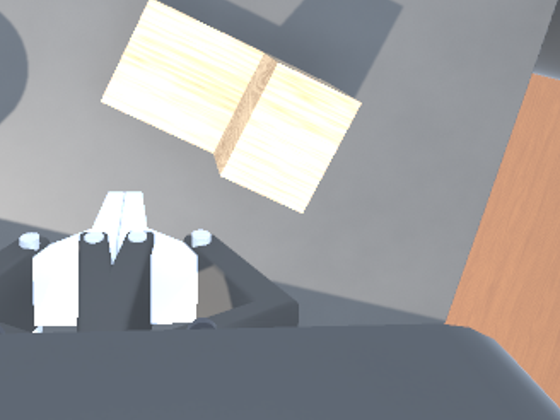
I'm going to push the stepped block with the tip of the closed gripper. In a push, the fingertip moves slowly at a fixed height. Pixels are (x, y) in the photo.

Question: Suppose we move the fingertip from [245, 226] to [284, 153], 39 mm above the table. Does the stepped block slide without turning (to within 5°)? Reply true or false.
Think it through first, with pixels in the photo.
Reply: In the photo, it goes mostly up.
The center of mass is at [248, 109]. Projected to the push's height, it's at [255, 120].
The push's line passes right of the center of mass.
Pushing up, right of the center of mass, turns it counterclockwise.
Answer: false
